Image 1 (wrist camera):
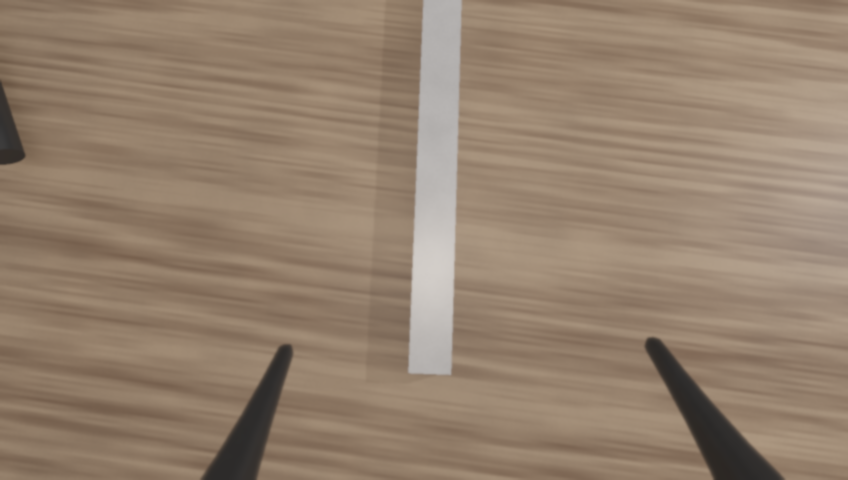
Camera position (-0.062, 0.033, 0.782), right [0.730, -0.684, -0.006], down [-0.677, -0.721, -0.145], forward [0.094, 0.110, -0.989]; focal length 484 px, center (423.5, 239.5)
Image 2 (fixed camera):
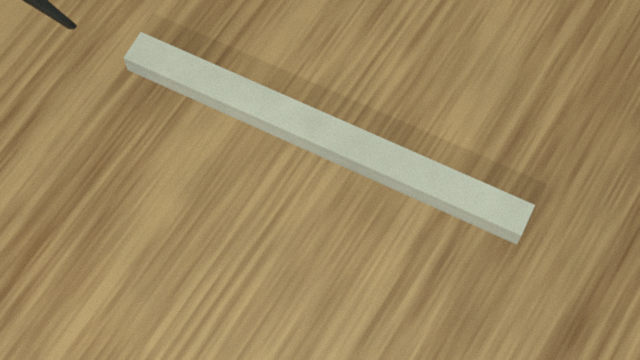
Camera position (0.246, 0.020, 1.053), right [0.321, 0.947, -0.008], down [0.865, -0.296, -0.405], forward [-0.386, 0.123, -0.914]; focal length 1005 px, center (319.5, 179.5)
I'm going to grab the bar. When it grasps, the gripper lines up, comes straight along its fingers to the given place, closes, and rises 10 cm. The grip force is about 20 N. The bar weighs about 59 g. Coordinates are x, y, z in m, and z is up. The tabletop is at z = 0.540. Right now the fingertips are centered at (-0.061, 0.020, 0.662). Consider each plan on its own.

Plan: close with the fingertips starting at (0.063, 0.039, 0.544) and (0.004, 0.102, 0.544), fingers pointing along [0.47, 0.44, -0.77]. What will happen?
A finger hits the bar on the way in.

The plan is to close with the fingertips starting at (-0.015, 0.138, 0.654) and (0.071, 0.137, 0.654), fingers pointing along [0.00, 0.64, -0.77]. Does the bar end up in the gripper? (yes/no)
no

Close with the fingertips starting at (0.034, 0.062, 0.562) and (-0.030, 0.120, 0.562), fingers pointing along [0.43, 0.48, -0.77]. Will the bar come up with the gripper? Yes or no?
No

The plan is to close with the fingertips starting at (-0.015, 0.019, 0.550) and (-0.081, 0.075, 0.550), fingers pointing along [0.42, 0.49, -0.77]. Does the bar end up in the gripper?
Yes

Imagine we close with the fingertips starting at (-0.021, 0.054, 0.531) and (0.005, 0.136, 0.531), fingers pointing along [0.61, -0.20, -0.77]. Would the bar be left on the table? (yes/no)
yes

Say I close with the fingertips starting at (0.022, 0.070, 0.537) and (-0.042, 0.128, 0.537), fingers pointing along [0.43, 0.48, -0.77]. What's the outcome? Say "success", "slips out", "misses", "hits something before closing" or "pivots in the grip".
hits something before closing
